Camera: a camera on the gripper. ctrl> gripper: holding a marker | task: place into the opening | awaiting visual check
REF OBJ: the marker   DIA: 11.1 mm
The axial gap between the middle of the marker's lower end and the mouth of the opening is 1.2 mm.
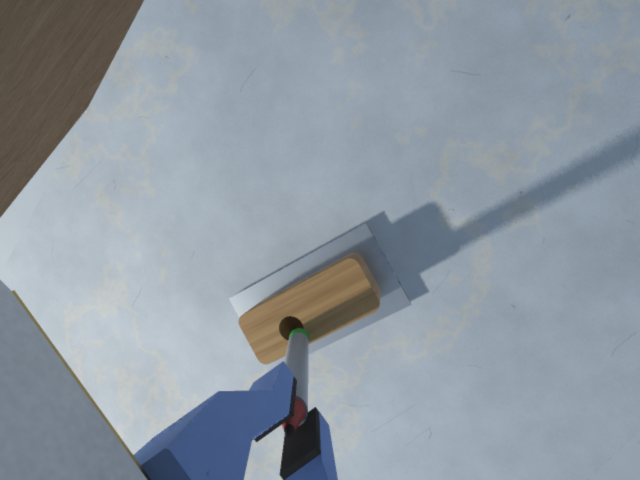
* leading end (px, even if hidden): (299, 337)
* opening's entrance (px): (291, 328)
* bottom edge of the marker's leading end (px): (299, 345)
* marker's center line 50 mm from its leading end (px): (295, 369)
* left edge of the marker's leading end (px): (291, 337)
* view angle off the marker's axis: 16°
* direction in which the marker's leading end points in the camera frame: [-0.02, 0.00, 1.00]
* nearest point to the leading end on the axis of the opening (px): (290, 329)
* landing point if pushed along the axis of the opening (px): (299, 336)

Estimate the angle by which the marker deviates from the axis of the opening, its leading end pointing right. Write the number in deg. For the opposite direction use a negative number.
-13

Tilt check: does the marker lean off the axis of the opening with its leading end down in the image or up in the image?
down

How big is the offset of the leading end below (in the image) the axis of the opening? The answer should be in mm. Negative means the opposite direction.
4

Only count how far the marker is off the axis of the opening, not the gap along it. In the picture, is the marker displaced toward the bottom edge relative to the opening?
Yes
